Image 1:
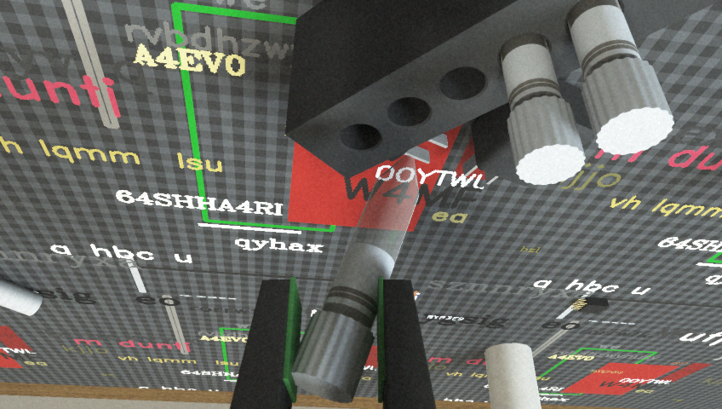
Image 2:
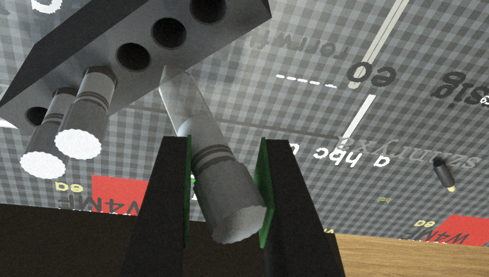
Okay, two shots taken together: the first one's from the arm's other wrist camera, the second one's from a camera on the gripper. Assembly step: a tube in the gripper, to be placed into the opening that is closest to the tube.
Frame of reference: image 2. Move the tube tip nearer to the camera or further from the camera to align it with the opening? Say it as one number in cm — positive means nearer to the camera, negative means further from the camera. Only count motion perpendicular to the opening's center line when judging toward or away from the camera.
0.18
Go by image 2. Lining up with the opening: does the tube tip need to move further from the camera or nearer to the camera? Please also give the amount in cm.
0.18 cm nearer
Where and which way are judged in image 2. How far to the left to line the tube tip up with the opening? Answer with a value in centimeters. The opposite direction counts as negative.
0.12
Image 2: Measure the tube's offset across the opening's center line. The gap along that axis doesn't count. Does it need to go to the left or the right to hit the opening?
left
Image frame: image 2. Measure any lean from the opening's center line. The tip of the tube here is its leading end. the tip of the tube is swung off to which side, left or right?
left
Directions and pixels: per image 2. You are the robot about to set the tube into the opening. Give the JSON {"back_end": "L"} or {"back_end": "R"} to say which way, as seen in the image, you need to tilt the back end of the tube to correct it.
{"back_end": "L"}
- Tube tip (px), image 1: (409, 158)
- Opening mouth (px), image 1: (408, 113)
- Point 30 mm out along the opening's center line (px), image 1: (414, 199)
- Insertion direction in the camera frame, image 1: [0.00, -0.84, 0.55]
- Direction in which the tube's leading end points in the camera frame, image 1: [0.33, -0.78, 0.53]
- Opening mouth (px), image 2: (169, 34)
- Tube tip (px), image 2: (168, 67)
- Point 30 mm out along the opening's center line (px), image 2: (162, 83)
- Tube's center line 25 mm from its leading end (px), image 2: (190, 115)
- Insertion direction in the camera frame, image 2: [-0.06, -0.71, 0.70]
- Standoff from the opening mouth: 1.81 cm
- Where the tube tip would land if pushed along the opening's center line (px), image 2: (172, 39)
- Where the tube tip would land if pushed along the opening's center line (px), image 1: (406, 108)
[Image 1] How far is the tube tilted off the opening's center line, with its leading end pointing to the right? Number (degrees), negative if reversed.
19.3
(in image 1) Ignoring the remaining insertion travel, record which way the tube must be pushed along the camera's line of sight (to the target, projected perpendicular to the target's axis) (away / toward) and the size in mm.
Away, 2.1 mm
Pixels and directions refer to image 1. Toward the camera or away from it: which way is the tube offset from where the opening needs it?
Toward
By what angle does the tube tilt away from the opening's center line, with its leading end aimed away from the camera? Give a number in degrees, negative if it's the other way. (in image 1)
2.7
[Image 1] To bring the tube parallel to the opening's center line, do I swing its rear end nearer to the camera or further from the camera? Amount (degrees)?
2.7° further
